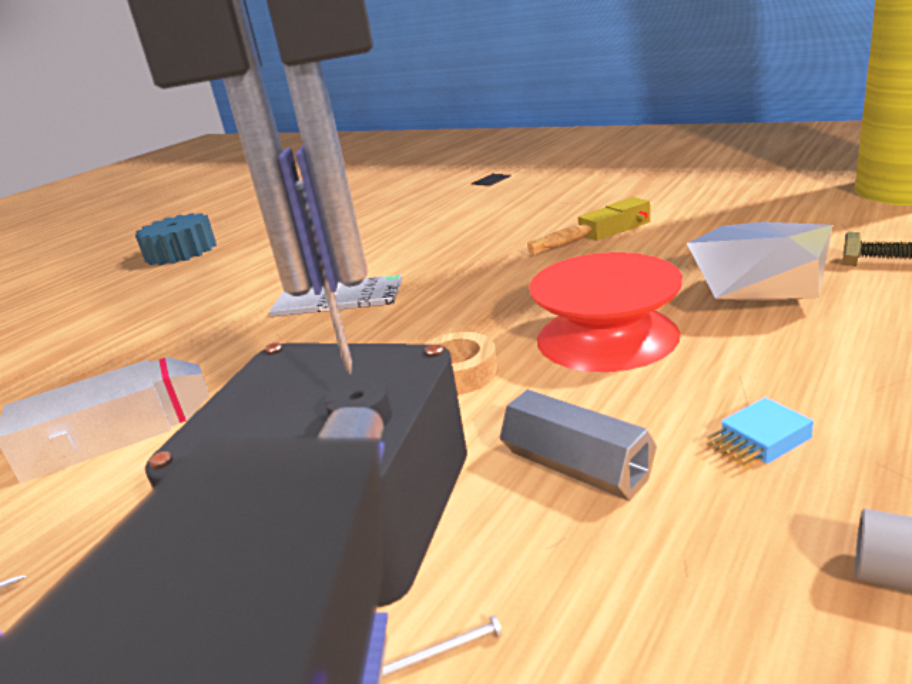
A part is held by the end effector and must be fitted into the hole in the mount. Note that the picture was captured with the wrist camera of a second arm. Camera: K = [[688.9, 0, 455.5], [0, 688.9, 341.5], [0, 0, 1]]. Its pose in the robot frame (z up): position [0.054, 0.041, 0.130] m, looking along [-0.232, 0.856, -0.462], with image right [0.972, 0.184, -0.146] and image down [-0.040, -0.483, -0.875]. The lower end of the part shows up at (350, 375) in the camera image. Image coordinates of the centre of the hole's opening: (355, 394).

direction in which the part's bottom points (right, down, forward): [0.16, 0.90, 0.41]
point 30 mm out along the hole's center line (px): (327, 284)
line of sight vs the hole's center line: 60°
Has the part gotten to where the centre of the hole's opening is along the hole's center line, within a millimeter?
no
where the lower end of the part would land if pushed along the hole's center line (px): (355, 394)
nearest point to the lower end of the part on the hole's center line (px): (350, 375)
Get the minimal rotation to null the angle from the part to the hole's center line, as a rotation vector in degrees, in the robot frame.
[3, 1, 0]
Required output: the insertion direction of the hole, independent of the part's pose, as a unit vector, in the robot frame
[0.00, 0.00, -1.00]
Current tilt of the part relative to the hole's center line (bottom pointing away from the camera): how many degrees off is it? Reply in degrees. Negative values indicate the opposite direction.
-3
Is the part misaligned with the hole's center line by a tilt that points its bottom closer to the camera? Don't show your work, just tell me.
yes
